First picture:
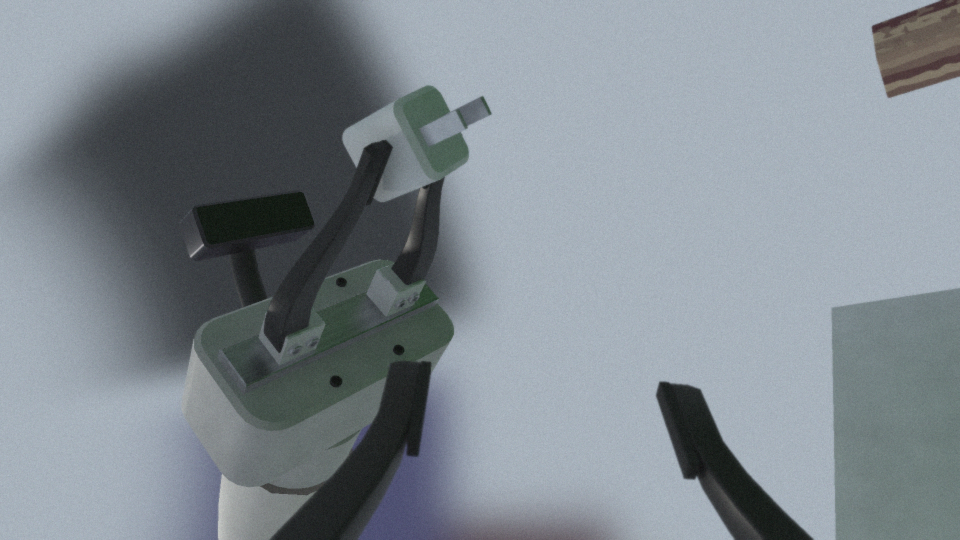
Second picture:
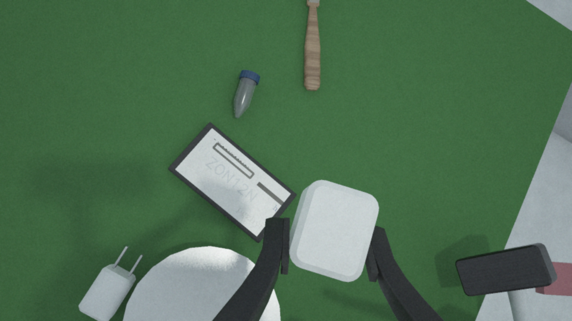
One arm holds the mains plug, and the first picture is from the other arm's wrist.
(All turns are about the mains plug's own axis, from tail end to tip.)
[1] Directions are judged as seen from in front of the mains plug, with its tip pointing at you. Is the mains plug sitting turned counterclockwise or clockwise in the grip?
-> Counterclockwise
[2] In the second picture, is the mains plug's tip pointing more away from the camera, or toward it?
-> Away
